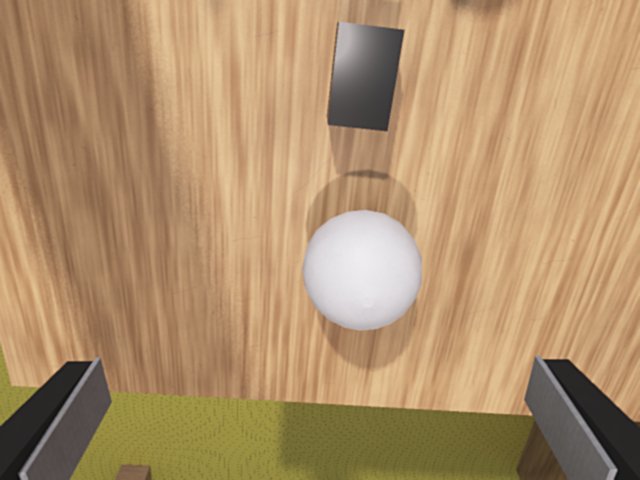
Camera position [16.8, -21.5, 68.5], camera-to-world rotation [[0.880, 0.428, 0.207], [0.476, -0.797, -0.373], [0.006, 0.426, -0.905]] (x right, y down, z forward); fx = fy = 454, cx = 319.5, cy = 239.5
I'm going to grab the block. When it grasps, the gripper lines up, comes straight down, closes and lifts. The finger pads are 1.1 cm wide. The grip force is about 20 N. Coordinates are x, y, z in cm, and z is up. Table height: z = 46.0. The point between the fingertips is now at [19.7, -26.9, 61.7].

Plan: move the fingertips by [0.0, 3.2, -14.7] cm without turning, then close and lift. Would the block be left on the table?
No.

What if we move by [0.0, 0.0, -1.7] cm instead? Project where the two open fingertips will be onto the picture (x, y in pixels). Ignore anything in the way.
[139, 326] and [496, 324]

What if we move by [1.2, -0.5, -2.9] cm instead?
[193, 330] and [506, 329]

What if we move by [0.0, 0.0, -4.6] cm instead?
[175, 265] and [460, 264]

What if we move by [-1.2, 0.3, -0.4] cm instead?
[61, 329] and [482, 327]

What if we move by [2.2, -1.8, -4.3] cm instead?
[219, 347] and [487, 346]
